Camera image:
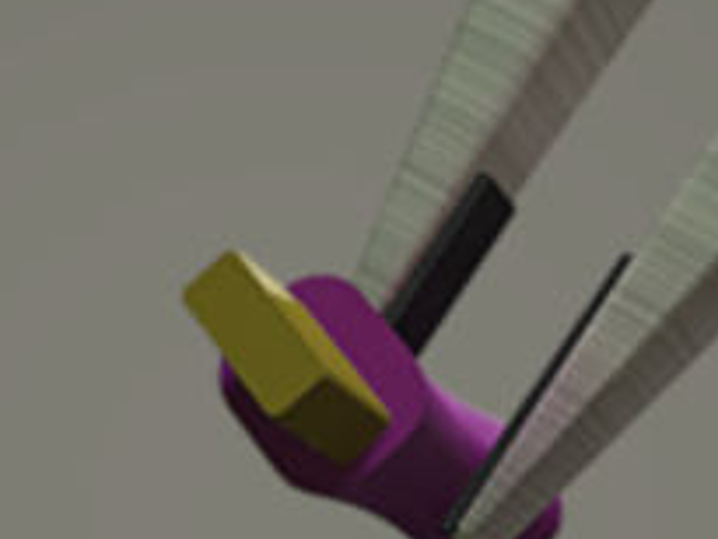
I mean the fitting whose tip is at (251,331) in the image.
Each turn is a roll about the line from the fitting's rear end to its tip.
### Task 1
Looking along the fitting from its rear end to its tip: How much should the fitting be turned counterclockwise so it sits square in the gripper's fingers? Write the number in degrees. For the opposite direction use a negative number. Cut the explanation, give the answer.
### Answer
-16
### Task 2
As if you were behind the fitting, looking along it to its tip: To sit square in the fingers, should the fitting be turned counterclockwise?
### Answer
no
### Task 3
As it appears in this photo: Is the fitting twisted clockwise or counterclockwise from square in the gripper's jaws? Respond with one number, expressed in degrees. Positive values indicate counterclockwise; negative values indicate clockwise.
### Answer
-16
